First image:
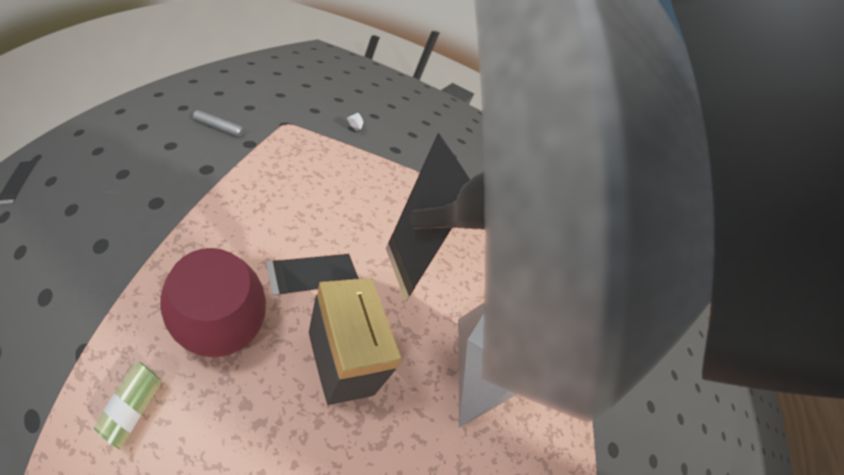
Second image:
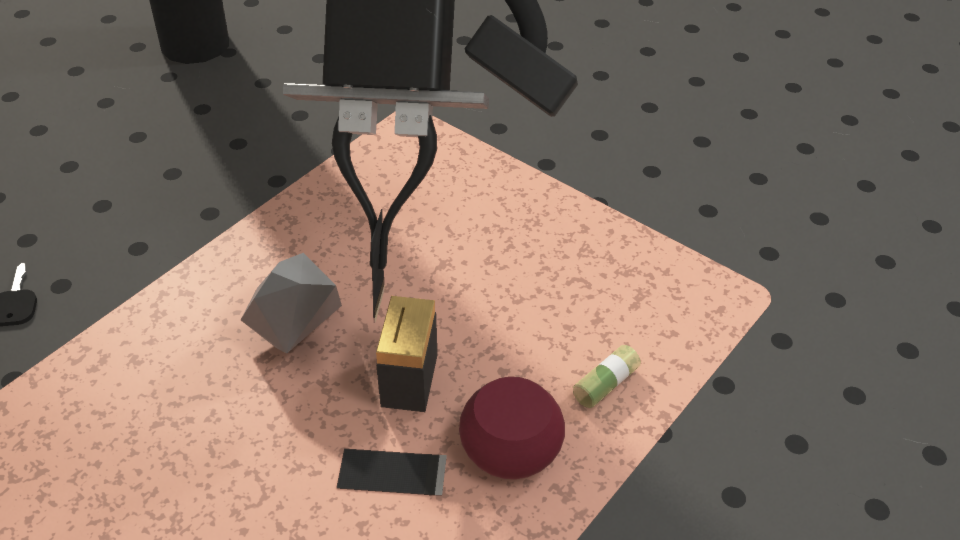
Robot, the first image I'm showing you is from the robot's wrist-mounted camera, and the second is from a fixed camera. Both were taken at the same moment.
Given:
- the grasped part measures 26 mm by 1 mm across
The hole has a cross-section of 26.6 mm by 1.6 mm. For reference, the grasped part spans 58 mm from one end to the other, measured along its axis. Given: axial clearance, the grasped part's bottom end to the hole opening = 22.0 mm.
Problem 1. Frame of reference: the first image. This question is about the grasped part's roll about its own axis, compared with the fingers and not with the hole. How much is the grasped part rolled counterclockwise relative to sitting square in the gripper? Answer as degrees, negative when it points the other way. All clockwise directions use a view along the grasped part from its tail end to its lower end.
0
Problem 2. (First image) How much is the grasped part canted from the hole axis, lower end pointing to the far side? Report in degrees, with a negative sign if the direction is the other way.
3
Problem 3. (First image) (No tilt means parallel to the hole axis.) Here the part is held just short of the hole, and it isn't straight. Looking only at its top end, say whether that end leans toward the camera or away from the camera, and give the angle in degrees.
Toward the camera, 3°
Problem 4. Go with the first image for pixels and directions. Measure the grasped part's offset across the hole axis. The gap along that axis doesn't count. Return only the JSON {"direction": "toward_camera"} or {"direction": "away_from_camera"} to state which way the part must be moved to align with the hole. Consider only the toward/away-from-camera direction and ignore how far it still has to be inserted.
{"direction": "toward_camera"}
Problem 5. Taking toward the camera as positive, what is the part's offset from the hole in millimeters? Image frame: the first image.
-11 mm
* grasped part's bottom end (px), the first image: (395, 273)
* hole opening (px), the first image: (367, 318)
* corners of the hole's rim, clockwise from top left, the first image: (357, 293), (361, 292), (378, 345), (375, 345)
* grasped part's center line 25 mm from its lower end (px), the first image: (416, 233)
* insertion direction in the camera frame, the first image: [-0.36, 0.68, 0.64]
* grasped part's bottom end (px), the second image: (379, 305)
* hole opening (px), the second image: (399, 324)
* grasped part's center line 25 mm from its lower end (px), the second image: (378, 272)
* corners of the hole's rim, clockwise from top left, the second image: (402, 306), (404, 307), (395, 342), (393, 342)
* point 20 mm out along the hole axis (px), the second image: (397, 300)
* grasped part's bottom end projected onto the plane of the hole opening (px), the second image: (381, 332)
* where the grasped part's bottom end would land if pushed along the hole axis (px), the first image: (381, 302)
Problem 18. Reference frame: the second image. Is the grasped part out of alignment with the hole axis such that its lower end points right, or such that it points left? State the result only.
left
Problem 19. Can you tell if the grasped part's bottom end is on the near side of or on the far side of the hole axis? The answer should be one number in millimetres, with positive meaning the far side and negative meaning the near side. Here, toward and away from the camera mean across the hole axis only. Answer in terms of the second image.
-5
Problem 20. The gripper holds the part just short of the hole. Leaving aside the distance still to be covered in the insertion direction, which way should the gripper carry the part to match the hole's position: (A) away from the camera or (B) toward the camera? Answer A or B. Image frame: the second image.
A
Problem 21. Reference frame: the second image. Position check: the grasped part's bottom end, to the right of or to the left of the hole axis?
left
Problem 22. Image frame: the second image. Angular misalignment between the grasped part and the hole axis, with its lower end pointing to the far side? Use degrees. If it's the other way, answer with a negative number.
-2
